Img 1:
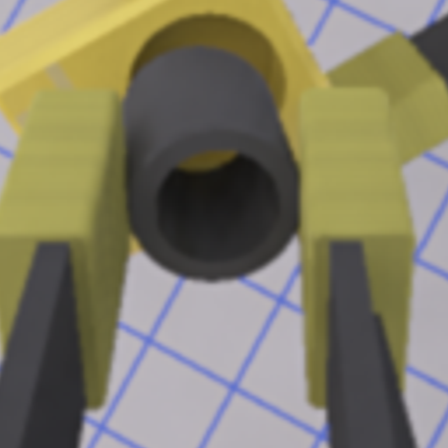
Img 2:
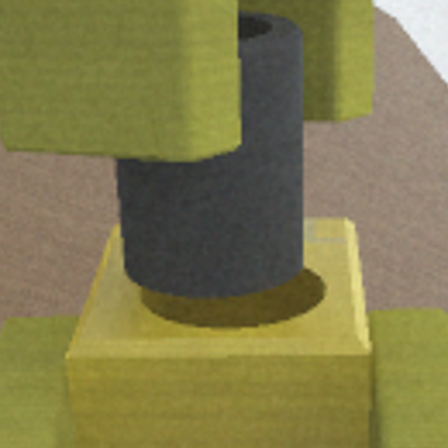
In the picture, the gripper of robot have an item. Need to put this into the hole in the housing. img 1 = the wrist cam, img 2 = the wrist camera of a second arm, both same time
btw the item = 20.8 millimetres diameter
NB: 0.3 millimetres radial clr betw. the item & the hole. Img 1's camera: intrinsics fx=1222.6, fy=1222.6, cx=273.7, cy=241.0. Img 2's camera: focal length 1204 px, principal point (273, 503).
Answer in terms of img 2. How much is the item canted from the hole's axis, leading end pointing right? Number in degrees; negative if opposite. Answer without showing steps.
0

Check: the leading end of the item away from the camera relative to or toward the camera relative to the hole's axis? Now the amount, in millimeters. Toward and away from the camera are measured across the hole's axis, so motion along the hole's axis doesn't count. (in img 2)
away, 3 mm
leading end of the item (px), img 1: (198, 120)
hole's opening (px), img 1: (207, 90)
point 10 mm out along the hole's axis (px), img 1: (214, 119)
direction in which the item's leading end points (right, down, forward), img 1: [-0.14, -0.48, 0.87]
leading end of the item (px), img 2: (214, 262)
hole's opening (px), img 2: (233, 290)
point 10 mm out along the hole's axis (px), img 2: (229, 204)
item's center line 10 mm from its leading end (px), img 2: (210, 177)
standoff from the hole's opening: 2 mm
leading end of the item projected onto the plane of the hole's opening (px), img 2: (215, 280)
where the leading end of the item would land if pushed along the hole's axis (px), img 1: (196, 114)

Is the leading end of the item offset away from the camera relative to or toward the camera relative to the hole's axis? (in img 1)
away

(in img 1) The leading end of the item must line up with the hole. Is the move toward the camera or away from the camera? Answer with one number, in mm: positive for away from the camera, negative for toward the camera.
-3
